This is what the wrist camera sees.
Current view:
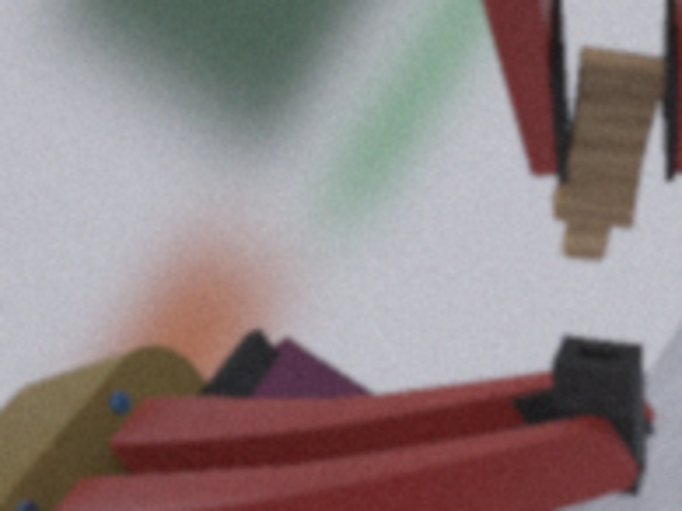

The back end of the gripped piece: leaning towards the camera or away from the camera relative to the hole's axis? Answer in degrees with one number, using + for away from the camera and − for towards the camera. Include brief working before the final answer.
If it were straight, the gripped piece would be seen about 55° from end-on
It's seen about 57° from end-on
Its back end leans 57 - 55 = 2° away from the camera, so its tip points towards the camera
Final answer: 2

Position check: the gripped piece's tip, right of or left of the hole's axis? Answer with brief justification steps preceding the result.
Tip at (582, 257), hole at (597, 354)
Gap along the axis ≈ 18.1 mm
Pushed straight in, it lands at (590, 369)
Its miss has a component of 7.7 px left
Scale that way ≈ 7.51 px/mm
Offset = 7.7 / 7.51 = 1.0 mm
Final answer: Left

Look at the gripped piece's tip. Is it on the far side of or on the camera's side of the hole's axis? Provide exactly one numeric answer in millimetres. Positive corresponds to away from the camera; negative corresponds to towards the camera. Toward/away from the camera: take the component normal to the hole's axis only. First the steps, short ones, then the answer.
Tip at (582, 257), hole at (597, 354)
Gap along the axis ≈ 18.1 mm
Pushed straight in, it lands at (590, 369)
Its miss has a component of 14.6 px towards the camera
Scale that way ≈ 4.82 px/mm
Offset = 14.6 / 4.82 = 3.0 mm
Final answer: -3.0

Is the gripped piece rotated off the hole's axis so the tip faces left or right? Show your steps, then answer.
Tip at (582, 257)
20 mm back along its center line: (612, 113)
If it were straight, that would be at (573, 113)
The difference has a component of 39.9 px right
At about 8.76 px/mm, that's 39.9 / 8.76 = 4.6 mm
Its back end leans asin(4.6 / 20) = 13° that way, so its tip points left
Final answer: Left

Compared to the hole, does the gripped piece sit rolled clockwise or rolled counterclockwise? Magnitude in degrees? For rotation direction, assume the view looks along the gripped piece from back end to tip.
Can't tell exactly from this view: somewhere between 1 deg counterclockwise and 32 deg counterclockwise. A closer look or another angle would help.

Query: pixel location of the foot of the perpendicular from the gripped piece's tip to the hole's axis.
(590, 243)
